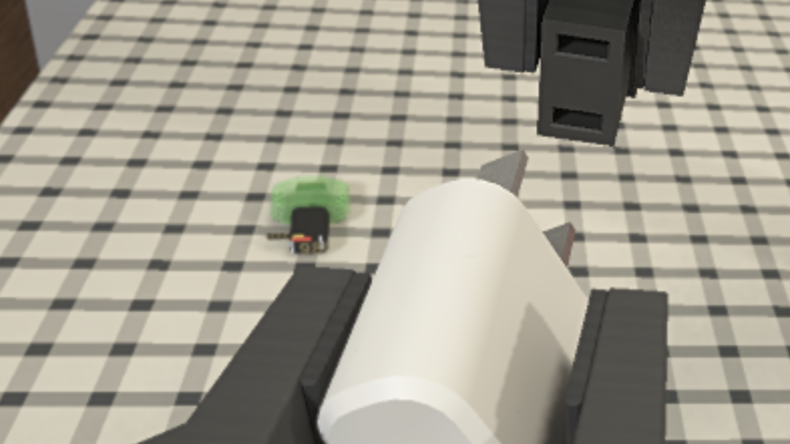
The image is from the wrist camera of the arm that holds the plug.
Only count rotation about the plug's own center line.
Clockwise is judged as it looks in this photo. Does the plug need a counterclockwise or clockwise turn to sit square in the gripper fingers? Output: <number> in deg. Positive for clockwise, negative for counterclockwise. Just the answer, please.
26
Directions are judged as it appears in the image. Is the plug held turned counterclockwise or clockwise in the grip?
Counterclockwise
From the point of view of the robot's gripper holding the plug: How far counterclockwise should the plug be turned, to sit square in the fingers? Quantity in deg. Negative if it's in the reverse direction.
-26
